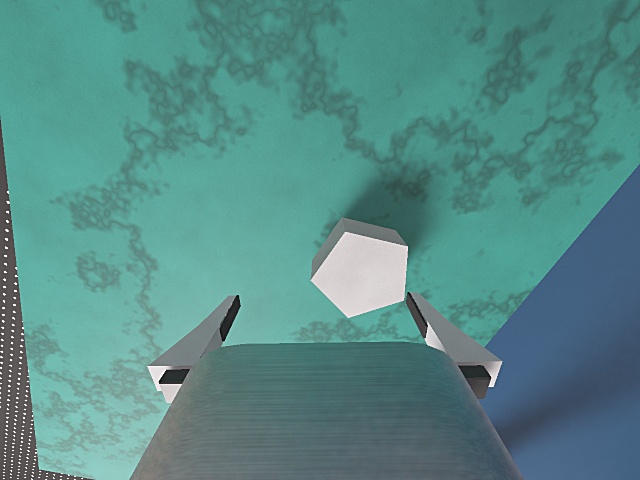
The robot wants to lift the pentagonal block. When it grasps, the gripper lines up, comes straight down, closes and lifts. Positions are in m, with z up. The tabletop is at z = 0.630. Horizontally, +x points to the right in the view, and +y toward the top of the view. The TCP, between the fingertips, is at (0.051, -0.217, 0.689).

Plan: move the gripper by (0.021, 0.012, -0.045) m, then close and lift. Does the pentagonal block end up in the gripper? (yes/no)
yes

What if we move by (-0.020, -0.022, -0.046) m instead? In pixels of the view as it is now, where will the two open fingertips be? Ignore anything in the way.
(235, 286) and (357, 284)

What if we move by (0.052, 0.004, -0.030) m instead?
(330, 268) and (471, 266)

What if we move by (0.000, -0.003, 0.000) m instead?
(240, 304) and (405, 301)

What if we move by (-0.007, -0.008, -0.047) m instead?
(251, 270) and (376, 268)

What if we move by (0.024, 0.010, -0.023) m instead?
(287, 264) and (435, 261)

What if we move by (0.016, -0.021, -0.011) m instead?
(274, 316) and (421, 314)

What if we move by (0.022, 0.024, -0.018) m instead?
(281, 247) and (440, 244)

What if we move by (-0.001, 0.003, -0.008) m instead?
(241, 288) and (401, 285)
